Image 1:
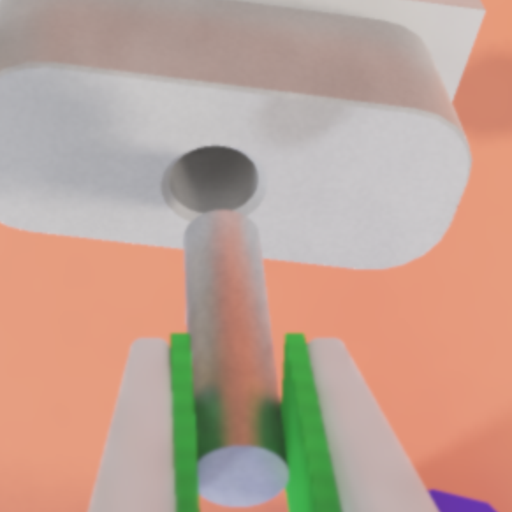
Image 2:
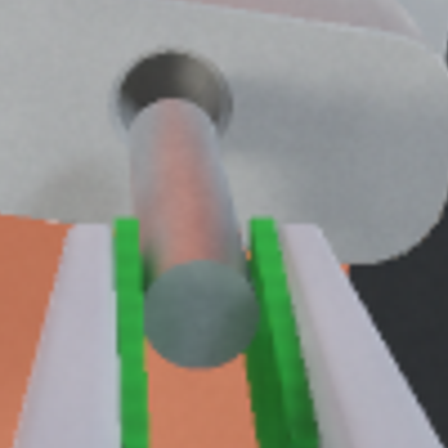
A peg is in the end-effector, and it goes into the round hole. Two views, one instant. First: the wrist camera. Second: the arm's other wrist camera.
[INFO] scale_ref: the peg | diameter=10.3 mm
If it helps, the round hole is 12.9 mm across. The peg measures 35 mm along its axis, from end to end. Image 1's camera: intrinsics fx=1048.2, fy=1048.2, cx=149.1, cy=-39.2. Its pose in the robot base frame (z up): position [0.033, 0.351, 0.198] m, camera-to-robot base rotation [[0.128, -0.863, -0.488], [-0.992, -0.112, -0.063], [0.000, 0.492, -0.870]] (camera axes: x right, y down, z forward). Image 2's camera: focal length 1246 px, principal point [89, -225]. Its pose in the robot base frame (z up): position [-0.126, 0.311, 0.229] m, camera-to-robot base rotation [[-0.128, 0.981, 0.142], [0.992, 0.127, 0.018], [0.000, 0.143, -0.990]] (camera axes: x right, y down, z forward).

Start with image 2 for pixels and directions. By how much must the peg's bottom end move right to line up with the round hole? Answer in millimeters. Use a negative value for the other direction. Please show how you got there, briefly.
Leading end at [172, 141], round hole at [170, 106]
Gap along the axis ≈ 10.3 mm
Pushed straight in, it lands at [166, 105]
Its miss has a component of 3.3 px left
Scale that way ≈ 8.2 px/mm
Offset = 3.3 / 8.2 = 0.4 mm
=> 0.4

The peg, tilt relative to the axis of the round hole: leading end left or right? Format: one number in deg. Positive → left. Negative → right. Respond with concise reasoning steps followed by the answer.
Leading end at [172, 141]
30 mm back along its center line: [195, 286]
If it were straight, that would be at [194, 286]
The difference has a component of 1.2 px right
At about 11.12 px/mm, that's 1.2 / 11.12 = 0.1 mm
Its tail end leans asin(0.1 / 30) = 0° that way
=> 0

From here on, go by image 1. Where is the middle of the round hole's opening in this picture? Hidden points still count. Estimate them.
[214, 185]

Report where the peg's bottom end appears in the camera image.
[221, 238]

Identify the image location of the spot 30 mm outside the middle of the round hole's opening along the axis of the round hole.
[227, 359]

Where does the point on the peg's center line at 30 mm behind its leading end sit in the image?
[237, 438]

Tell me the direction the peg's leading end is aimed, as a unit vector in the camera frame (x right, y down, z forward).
[0.00, -0.49, 0.87]

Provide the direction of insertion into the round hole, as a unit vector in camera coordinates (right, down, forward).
[0.00, -0.49, 0.87]

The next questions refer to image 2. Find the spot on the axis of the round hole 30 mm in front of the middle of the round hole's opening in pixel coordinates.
[190, 230]

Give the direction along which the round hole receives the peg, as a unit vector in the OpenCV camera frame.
[0.00, -0.14, 0.99]

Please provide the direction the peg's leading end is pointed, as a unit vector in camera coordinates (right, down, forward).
[0.00, -0.14, 0.99]

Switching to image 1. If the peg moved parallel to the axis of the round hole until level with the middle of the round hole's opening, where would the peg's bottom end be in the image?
[217, 186]

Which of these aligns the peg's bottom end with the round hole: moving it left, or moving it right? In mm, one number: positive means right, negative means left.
-0.4

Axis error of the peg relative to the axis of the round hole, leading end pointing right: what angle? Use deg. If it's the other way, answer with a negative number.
0
